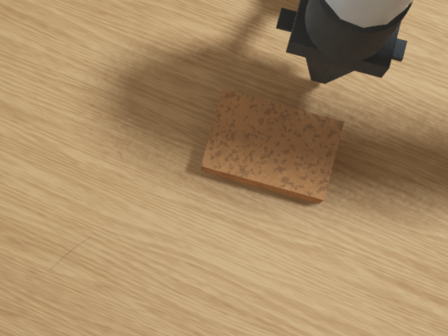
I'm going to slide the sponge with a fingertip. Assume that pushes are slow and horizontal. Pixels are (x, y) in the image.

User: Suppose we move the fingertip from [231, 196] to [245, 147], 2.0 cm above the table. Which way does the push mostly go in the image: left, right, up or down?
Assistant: up

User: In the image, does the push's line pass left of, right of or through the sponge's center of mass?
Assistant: Left of it

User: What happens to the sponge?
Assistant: It slides, and turns clockwise by about 15° (seen from above).
